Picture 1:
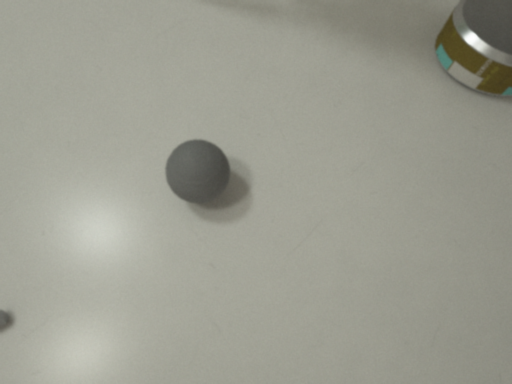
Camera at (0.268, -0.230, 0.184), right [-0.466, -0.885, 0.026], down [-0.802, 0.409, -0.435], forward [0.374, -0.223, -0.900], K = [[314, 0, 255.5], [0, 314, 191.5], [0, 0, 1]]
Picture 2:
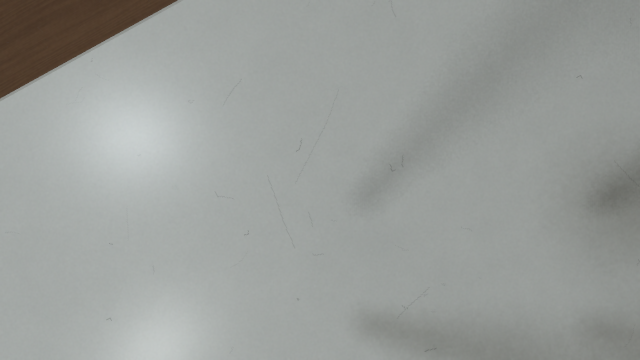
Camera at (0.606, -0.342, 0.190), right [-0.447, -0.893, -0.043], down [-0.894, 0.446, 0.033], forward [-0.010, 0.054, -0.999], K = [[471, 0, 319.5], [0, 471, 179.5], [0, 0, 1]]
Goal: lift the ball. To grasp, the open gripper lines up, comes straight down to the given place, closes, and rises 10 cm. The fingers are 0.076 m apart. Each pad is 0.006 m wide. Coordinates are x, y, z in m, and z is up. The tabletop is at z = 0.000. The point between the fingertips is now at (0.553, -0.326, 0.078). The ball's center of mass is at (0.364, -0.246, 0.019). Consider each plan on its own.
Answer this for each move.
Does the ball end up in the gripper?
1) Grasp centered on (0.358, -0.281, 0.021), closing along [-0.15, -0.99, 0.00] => No
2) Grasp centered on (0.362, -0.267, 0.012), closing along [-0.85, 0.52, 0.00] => No
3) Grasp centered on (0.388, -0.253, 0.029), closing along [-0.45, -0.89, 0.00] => No
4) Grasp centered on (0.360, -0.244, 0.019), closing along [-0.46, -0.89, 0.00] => Yes
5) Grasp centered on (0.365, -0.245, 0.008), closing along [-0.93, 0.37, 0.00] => Yes
